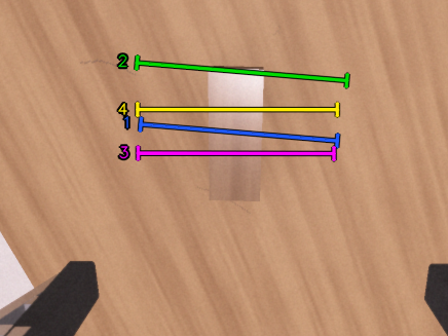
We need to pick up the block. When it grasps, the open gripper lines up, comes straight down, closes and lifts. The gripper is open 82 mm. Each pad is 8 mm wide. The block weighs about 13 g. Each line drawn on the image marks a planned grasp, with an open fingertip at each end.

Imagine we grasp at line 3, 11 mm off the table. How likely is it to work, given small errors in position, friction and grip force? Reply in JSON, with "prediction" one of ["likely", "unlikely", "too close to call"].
{"prediction": "likely"}
